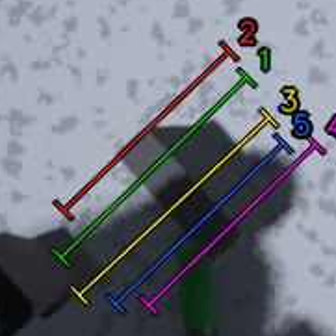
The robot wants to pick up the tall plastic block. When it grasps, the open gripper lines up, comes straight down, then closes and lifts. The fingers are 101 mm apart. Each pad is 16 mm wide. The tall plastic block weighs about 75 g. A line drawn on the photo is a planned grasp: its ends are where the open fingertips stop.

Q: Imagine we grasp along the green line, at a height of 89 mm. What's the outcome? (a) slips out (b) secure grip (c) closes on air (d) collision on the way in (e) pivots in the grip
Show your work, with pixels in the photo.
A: Open fingertips: (60, 257) and (246, 77)
Way in: clear.
Between the pads: nothing. They close 3 mm short of it.
Answer: c
